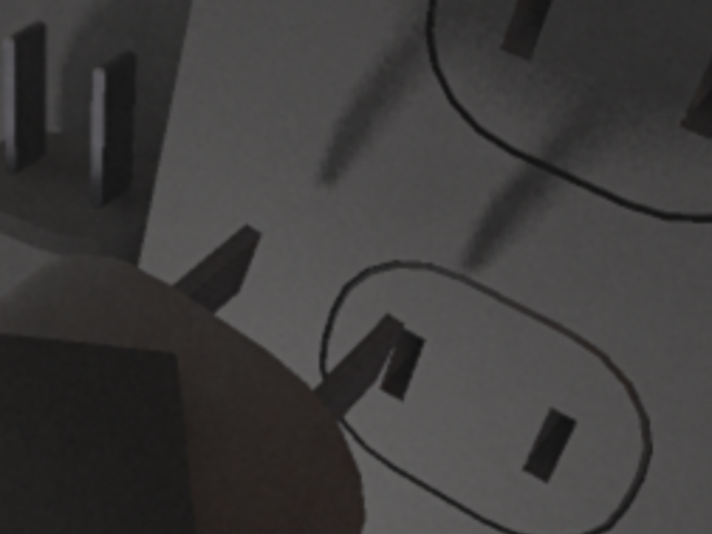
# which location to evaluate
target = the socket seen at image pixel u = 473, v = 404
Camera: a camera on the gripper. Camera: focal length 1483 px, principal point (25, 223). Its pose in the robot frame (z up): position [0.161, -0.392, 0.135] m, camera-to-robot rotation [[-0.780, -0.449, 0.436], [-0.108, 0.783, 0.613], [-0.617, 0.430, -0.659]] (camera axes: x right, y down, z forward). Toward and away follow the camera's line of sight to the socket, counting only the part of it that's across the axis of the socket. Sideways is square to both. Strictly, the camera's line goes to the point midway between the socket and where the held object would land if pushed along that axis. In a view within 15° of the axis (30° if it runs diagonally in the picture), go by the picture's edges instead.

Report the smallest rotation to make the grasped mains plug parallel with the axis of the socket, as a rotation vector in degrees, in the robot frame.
[0, 0, 0]
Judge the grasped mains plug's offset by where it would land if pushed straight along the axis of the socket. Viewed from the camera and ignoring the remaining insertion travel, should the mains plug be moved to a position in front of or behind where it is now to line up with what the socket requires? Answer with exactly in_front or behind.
behind
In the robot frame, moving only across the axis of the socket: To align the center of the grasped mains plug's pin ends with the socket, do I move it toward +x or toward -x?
-x
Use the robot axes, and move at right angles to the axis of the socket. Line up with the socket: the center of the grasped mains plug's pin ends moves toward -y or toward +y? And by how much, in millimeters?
+y, 6.9 mm
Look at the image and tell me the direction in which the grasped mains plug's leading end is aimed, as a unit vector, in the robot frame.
[0.00, 0.00, -1.00]
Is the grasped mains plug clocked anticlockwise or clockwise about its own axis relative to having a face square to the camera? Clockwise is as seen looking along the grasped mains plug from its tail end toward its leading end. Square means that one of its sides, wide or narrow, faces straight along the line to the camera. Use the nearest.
Anticlockwise
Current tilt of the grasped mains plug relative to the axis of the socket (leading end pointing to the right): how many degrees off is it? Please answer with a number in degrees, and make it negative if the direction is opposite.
0
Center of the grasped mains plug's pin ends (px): (313, 299)
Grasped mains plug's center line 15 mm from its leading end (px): (208, 398)
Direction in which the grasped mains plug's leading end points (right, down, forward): [0.62, -0.43, 0.66]
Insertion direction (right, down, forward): [0.62, -0.43, 0.66]
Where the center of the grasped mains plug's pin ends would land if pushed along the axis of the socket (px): (352, 262)
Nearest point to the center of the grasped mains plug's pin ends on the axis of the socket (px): (438, 447)
